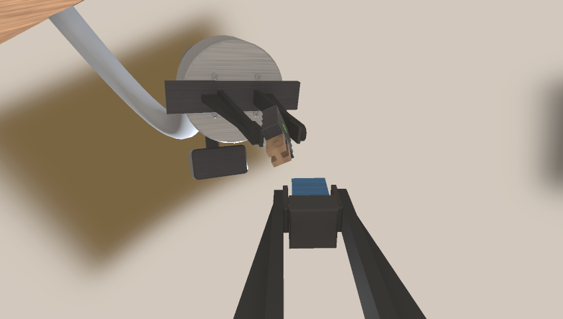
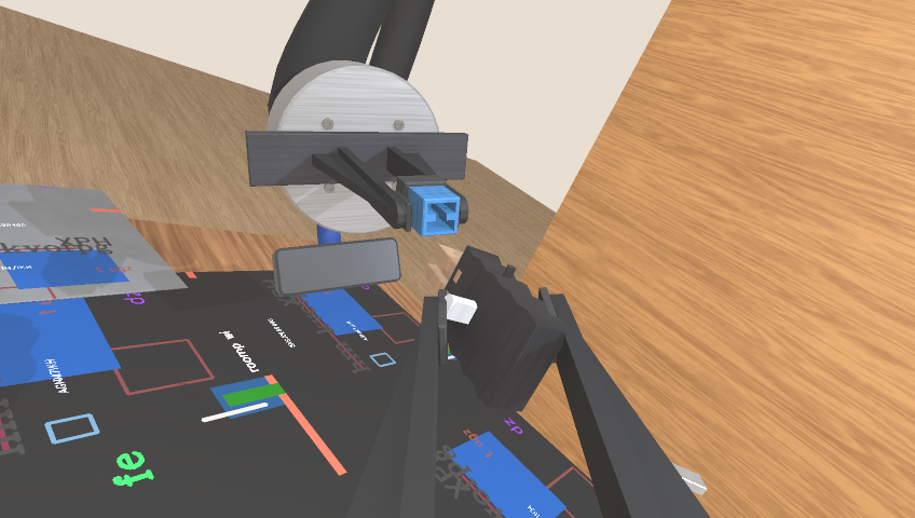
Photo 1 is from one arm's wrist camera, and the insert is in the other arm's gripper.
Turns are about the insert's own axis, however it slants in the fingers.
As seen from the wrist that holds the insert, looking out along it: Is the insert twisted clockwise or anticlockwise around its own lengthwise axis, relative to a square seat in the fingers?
clockwise
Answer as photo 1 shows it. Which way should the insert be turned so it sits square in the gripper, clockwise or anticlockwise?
clockwise
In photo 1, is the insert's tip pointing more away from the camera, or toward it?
toward
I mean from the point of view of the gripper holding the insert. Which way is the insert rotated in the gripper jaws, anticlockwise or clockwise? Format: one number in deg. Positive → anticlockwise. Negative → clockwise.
-29
